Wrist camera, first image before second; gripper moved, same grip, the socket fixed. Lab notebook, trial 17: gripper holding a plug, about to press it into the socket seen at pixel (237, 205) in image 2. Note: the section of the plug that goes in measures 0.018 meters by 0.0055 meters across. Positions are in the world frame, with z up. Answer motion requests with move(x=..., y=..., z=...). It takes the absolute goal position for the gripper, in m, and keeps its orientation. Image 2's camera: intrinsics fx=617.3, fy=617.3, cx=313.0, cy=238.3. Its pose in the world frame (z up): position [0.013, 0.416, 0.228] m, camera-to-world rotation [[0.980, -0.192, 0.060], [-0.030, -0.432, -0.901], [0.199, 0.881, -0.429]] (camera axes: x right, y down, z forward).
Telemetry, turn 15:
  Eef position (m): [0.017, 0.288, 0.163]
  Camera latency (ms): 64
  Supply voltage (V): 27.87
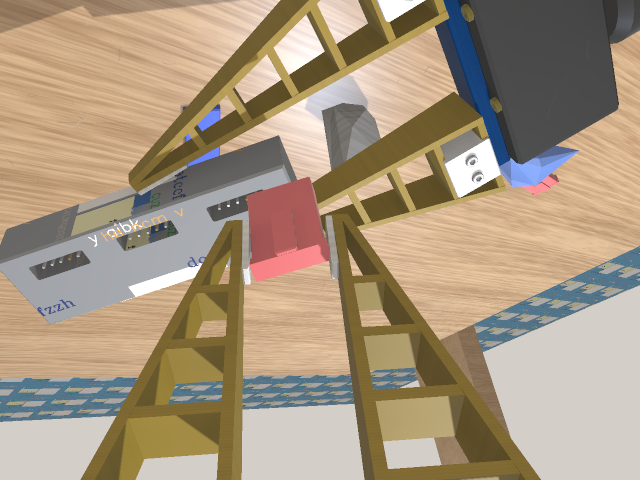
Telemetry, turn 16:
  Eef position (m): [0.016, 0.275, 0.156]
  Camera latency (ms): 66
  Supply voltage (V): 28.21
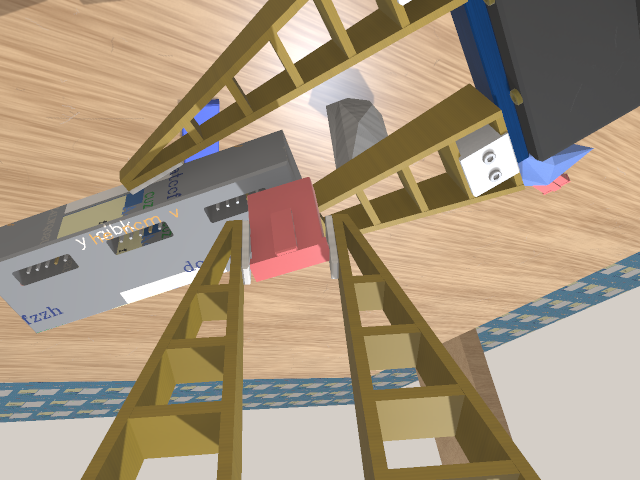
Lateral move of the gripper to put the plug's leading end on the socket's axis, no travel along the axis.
move(x=0.004, y=0.272, z=0.157)
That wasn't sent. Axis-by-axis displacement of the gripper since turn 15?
[-0.001, -0.013, -0.007]
